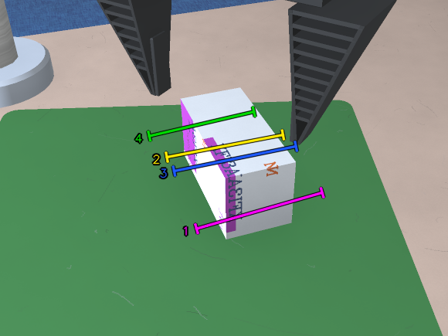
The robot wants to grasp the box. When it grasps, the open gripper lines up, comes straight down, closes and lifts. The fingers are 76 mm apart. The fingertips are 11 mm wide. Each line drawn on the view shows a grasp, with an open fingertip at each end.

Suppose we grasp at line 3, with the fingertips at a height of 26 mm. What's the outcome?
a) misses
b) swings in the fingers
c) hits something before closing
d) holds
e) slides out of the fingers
d
